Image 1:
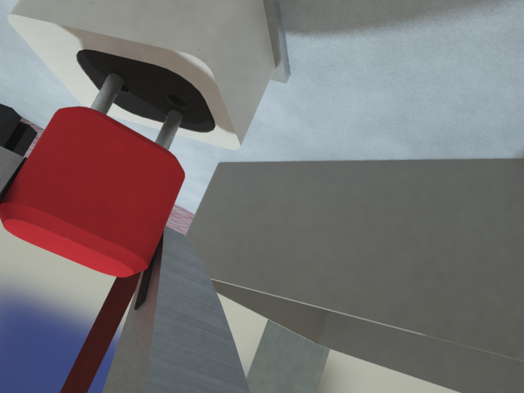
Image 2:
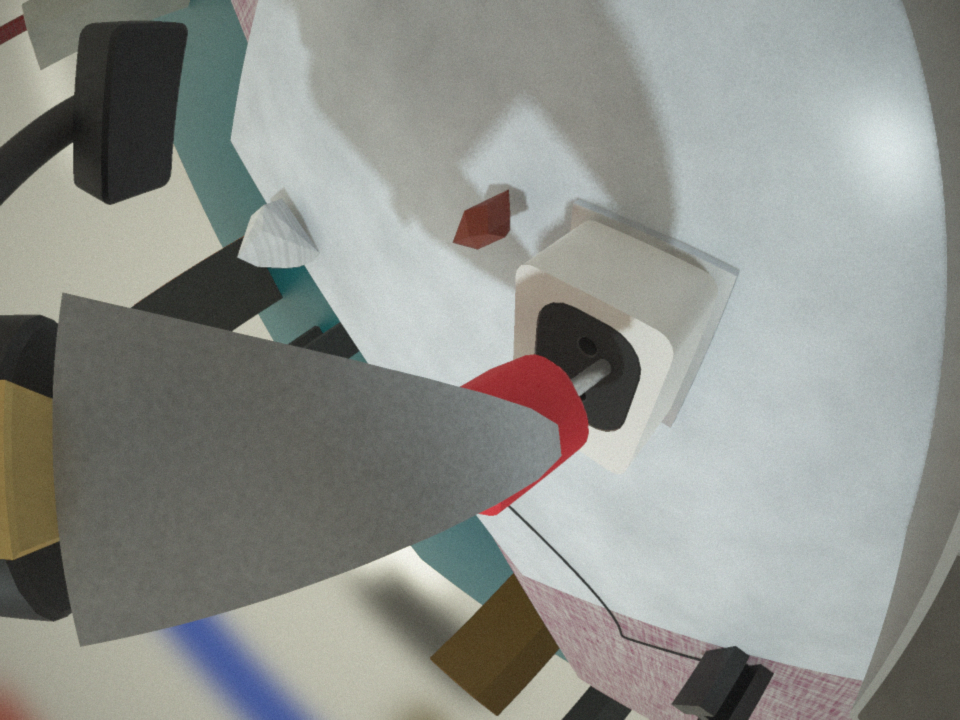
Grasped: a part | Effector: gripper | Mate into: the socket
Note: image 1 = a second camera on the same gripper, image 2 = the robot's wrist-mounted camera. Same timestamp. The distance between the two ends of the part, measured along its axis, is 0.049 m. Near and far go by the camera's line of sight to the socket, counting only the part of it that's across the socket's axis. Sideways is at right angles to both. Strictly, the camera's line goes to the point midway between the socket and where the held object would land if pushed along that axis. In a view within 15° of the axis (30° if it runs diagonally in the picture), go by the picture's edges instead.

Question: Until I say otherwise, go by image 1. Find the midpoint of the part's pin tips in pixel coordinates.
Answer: (147, 96)
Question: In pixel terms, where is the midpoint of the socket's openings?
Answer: (147, 94)
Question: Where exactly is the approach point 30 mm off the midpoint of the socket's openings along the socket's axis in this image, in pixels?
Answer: (98, 185)
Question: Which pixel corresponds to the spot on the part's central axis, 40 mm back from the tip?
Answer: (86, 218)
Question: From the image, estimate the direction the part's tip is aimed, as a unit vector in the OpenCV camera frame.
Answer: [0.27, -0.86, 0.44]
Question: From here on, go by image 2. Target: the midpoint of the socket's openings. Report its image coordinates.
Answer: (581, 371)
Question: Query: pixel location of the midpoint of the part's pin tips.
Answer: (581, 372)
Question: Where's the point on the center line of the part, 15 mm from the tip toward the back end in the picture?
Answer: (543, 398)
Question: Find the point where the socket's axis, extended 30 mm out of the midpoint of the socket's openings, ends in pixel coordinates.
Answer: (510, 444)
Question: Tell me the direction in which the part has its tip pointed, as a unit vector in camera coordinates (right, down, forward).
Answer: [0.75, -0.42, 0.51]
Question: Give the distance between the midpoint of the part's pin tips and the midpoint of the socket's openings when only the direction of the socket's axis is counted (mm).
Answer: 0.5 mm
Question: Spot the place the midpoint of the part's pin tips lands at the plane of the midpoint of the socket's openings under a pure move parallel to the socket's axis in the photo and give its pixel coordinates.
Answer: (582, 371)
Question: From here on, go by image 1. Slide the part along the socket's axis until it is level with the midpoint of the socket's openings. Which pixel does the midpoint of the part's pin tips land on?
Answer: (148, 94)
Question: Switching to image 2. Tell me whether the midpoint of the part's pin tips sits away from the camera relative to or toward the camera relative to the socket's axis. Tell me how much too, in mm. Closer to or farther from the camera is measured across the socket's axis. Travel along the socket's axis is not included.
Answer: toward, 0.2 mm
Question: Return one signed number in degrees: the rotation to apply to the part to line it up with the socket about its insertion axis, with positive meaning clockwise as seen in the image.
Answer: -41
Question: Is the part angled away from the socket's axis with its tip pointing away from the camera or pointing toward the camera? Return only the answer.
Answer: away
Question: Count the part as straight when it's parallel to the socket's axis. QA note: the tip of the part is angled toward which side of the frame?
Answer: Right
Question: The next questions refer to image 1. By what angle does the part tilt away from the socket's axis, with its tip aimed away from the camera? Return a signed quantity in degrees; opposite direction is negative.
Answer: 9
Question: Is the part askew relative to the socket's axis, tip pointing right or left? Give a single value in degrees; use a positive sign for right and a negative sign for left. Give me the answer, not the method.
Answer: -1
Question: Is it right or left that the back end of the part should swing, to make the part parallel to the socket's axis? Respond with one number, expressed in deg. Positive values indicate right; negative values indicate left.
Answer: -1
